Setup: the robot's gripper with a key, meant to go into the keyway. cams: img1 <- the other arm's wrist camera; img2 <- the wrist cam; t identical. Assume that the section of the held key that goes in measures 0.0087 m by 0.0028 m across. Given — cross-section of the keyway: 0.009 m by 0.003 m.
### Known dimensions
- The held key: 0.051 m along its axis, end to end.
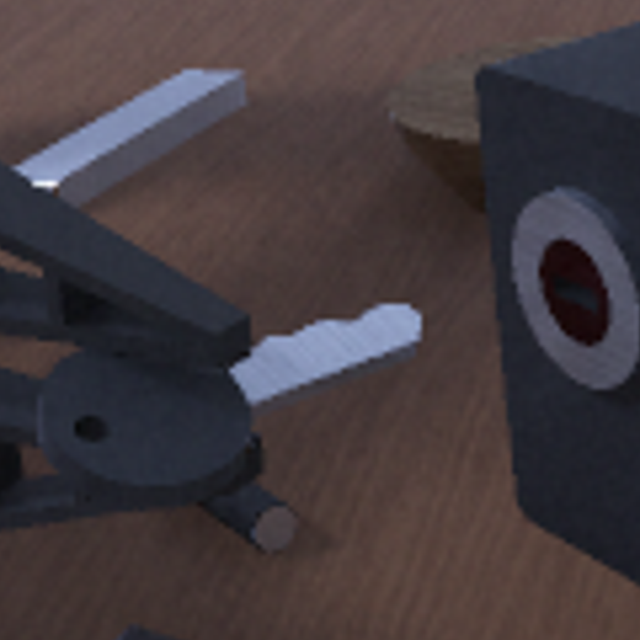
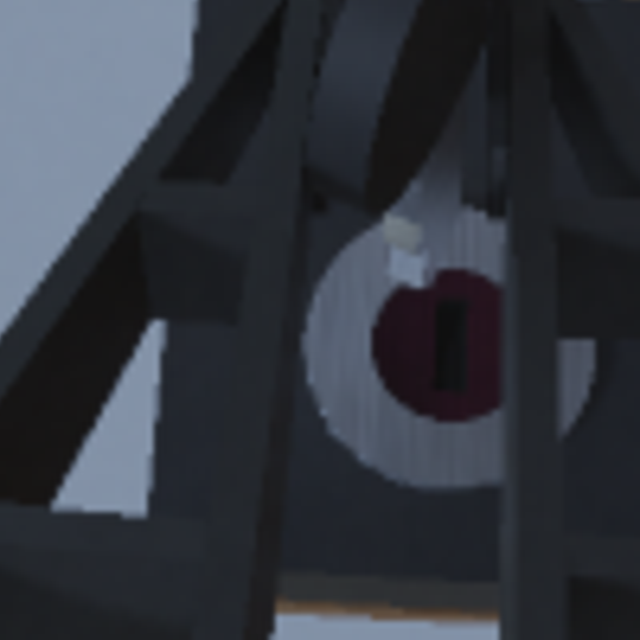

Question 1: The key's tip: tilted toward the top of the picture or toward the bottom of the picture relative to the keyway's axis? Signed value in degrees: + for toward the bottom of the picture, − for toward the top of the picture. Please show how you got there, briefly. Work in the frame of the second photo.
Tip at (419, 266)
30 mm back along its center line: (423, 90)
If it were straight, that would be at (456, 138)
The difference has a component of 49.0 px toward the top of the picture
At about 14.78 px/mm, that's 49.0 / 14.78 = 3.3 mm
Its rear end leans asin(3.3 / 30) = 6° that way, so its tip points toward the bottom of the picture
So: 6

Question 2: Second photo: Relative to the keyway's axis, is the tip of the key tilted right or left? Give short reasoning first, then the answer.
Tip at (419, 266)
30 mm back along its center line: (423, 90)
If it were straight, that would be at (456, 138)
The difference has a component of 32.4 px left
At about 15.79 px/mm, that's 32.4 / 15.79 = 2.1 mm
Its rear end leans asin(2.1 / 30) = 4° that way, so its tip points right
So: right

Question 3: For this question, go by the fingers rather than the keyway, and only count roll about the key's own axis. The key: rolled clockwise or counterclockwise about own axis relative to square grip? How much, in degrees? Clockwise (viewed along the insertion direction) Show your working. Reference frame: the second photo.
Across its tip, its midline runs from (403, 259) to (435, 273)
Square in the fingers, that would run from (401, 265) to (437, 267)
So it's rolled about 23° clockwise
So: clockwise, 23°

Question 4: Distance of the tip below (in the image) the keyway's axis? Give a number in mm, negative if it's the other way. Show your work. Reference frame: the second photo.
Tip at (419, 266), keyway at (451, 344)
Gap along the axis ≈ 25.0 mm
Pushed straight in, it lands at (398, 339)
Its miss has a component of 5.0 px toward the top of the picture
Scale that way ≈ 10.51 px/mm
Offset = 5.0 / 10.51 = 0.5 mm
So: -0.5

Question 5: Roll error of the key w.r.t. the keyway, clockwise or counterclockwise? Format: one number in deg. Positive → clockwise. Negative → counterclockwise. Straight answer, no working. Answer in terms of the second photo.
23

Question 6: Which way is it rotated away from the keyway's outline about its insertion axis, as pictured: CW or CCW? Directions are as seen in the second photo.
CW
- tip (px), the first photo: (412, 319)
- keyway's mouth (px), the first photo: (574, 292)
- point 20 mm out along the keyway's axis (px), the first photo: (449, 341)
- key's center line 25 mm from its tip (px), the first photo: (246, 381)
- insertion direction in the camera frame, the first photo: [0.73, -0.37, 0.57]
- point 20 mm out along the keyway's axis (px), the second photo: (474, 289)
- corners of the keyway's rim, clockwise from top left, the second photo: (437, 296), (469, 298), (465, 392), (432, 391)
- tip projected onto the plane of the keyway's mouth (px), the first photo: (573, 258)

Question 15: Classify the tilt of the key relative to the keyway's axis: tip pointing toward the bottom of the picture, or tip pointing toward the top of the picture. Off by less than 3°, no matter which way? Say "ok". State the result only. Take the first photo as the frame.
ok

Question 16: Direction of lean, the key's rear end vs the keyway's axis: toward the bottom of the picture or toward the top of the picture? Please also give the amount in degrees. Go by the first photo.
up, 1°

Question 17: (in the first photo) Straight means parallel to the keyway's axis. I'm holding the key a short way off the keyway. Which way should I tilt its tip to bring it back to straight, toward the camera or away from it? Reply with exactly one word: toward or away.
toward

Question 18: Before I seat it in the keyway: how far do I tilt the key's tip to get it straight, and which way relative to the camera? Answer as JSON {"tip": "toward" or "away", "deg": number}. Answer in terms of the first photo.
{"tip": "toward", "deg": 7}
